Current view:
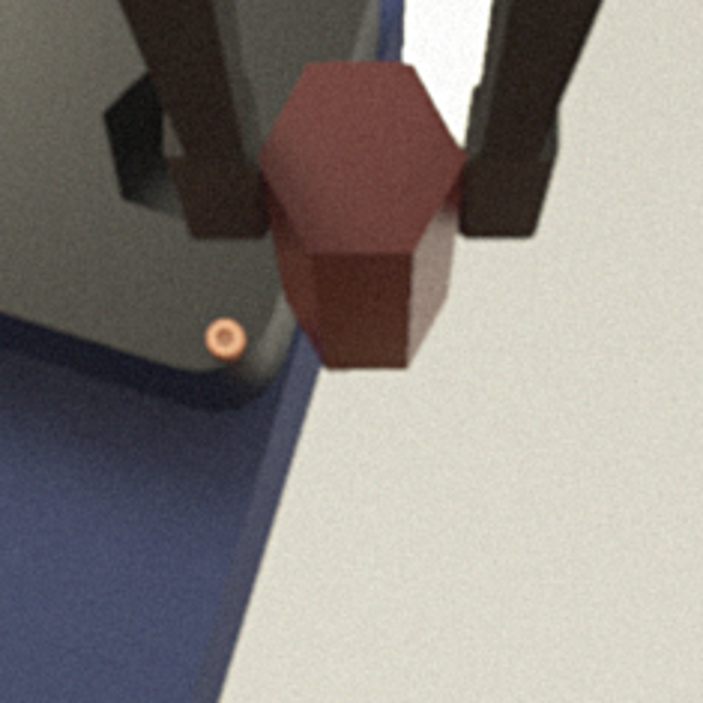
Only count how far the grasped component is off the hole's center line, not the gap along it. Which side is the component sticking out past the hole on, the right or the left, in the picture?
right
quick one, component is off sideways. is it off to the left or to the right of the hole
to the right
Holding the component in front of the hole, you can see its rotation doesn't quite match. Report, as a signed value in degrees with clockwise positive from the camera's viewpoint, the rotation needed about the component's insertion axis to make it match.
+18 degrees
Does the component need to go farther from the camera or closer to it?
Farther from the camera, by 33 mm.
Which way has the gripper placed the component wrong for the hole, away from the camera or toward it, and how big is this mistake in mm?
Toward the camera, 33 mm.
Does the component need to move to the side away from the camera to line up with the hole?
Yes
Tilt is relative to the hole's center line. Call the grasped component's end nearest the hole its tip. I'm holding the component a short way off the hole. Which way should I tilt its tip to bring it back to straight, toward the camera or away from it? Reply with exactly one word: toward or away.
toward
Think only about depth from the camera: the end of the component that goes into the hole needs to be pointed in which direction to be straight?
Toward the camera
